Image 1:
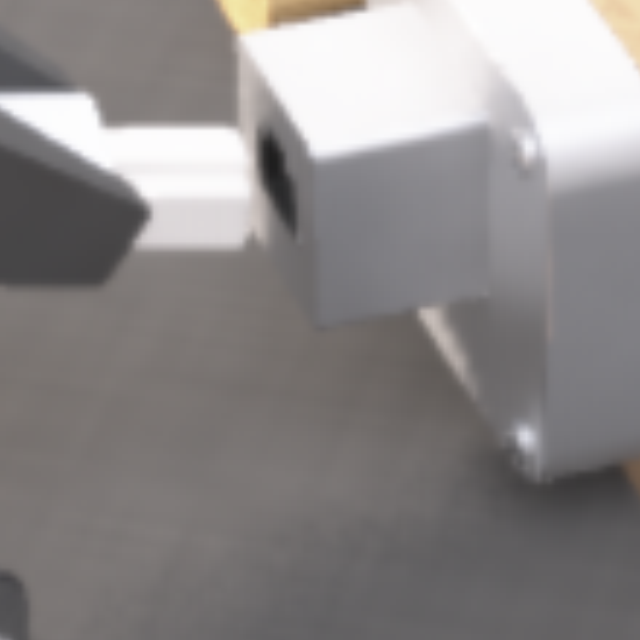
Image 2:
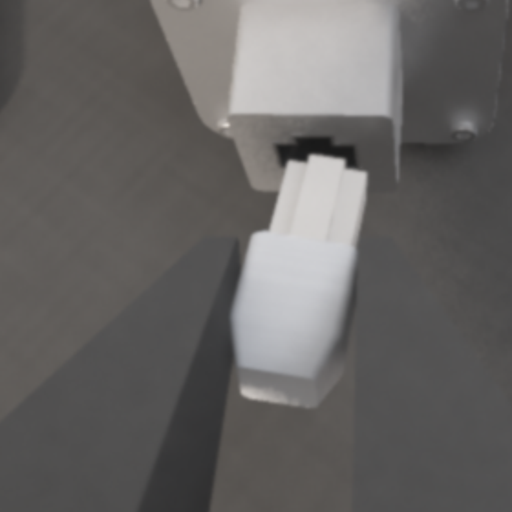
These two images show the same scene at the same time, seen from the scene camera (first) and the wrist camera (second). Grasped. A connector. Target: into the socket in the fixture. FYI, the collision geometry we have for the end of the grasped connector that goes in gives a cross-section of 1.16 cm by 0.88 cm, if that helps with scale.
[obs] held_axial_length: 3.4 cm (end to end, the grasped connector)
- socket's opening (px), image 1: [277, 184]
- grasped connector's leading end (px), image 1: [237, 187]
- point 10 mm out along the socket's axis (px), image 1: [187, 202]
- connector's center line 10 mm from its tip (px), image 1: [143, 188]
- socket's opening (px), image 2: [317, 156]
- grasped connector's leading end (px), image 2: [328, 179]
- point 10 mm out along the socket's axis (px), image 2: [312, 214]
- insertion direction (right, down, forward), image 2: [0.06, -0.92, 0.38]
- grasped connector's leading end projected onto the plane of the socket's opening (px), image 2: [330, 148]
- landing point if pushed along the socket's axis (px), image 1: [283, 178]

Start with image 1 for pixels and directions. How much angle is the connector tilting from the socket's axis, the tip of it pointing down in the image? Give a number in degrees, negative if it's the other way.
10.5

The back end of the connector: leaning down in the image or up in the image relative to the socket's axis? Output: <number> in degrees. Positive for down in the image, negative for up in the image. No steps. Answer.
-10.5

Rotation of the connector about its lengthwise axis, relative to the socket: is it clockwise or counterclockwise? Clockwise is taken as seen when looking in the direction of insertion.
clockwise

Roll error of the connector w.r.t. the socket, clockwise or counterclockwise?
clockwise

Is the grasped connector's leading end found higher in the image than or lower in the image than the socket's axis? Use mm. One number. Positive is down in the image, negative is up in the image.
-0.5

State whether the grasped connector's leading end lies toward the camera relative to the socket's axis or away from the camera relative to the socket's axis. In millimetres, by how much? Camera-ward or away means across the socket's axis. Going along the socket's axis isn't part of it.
toward, 3.2 mm

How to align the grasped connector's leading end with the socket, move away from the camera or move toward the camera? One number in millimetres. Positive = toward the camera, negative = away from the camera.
-3.2

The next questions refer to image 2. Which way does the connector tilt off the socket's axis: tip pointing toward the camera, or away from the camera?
away

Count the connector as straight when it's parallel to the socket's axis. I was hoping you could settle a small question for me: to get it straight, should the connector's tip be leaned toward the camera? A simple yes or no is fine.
Yes
